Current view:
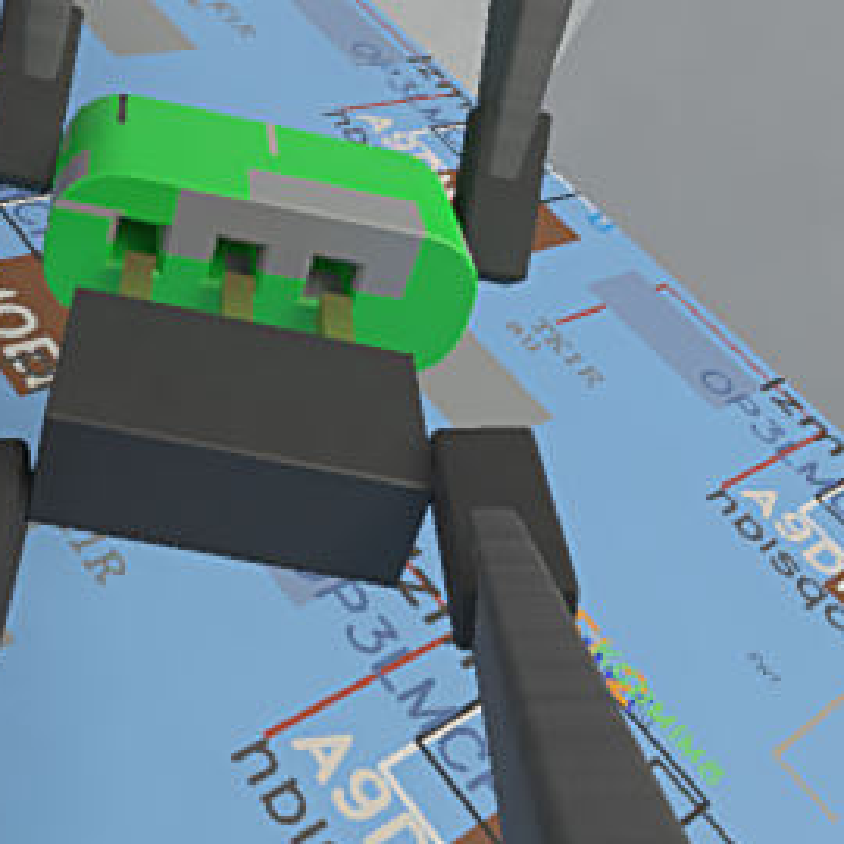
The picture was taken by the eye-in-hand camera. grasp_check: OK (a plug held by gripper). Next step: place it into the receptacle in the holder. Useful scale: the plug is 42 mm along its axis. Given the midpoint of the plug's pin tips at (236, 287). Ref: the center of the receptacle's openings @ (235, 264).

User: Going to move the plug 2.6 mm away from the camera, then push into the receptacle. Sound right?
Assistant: No. That move goes the wrong way. Swing the plug's tail end 3.2 degrees right, pivoting on its tip. Move the plug 2.6 mm towards the camera. Then push it straight in.

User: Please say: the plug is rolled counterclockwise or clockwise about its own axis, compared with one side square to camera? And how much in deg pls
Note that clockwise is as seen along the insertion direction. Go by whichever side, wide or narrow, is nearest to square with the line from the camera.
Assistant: 10.9 degrees clockwise

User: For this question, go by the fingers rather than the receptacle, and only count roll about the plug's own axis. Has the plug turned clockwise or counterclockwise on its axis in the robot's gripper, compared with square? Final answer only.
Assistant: Clockwise
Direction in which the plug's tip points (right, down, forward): [0.01, -0.53, 0.85]

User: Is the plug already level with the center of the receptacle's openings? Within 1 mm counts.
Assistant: Yes
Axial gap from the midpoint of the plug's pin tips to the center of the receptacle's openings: 1.0 mm
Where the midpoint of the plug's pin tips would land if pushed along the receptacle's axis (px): (236, 283)
